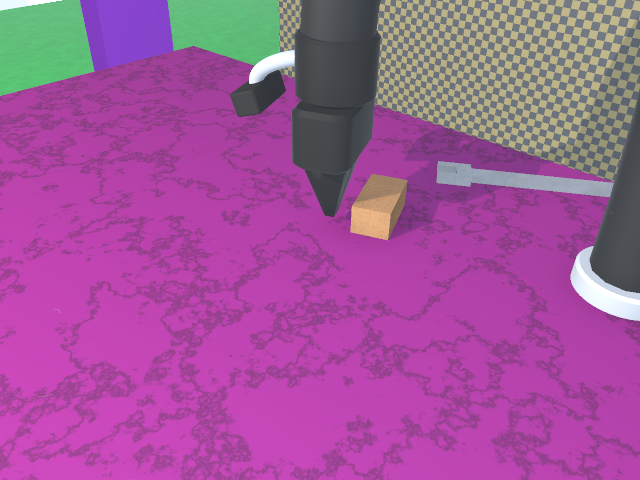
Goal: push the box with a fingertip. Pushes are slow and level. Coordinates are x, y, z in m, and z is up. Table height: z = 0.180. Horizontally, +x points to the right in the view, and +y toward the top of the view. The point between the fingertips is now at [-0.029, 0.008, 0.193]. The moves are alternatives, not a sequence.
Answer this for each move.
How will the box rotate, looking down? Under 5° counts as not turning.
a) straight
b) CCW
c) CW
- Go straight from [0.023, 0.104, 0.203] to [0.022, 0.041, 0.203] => a
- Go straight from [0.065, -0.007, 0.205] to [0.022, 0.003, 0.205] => c
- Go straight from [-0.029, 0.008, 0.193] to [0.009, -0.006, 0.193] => b
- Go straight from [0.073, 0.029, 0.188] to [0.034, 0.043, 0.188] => b
